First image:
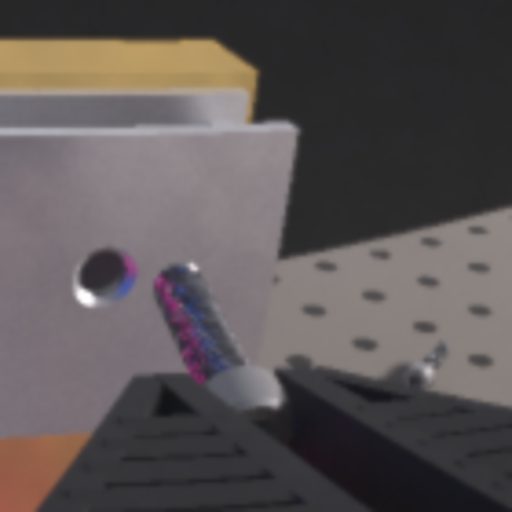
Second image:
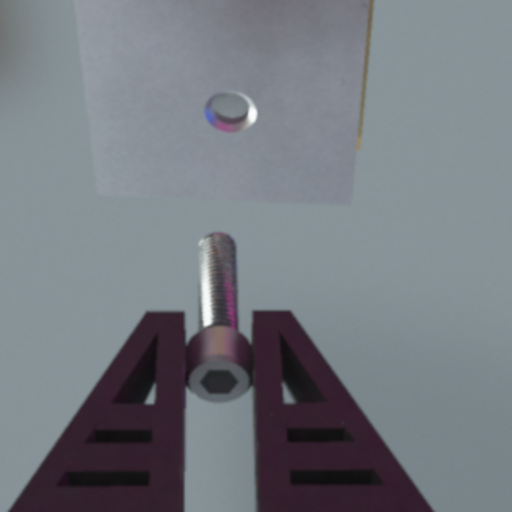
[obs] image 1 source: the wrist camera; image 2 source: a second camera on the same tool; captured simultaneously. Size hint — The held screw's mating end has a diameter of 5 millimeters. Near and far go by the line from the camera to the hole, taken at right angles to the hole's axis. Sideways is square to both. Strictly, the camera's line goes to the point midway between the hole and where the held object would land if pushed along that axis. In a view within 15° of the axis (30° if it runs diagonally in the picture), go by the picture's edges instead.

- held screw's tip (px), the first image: x=177, y=283
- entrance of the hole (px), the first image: x=105, y=277
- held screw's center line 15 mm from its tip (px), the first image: x=220, y=372
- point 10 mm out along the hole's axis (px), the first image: x=133, y=318
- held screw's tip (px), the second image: x=217, y=245
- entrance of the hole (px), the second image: x=230, y=112
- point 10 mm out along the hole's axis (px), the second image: x=224, y=155
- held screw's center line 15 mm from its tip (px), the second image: x=218, y=323
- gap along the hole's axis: 18.8 mm
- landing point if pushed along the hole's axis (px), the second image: x=228, y=157
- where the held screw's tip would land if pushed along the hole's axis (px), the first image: x=117, y=208
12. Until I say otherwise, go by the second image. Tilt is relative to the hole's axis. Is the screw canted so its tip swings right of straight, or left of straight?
Left
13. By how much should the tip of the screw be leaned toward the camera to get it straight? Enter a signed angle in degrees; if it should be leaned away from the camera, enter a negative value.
6°
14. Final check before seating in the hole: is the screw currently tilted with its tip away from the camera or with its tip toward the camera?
It is tilted with its tip 6° away from the camera.
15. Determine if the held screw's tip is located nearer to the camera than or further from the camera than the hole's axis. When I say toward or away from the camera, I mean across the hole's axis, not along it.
further
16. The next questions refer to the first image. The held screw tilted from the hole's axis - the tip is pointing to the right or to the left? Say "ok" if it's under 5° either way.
right
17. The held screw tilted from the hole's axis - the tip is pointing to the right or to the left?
right
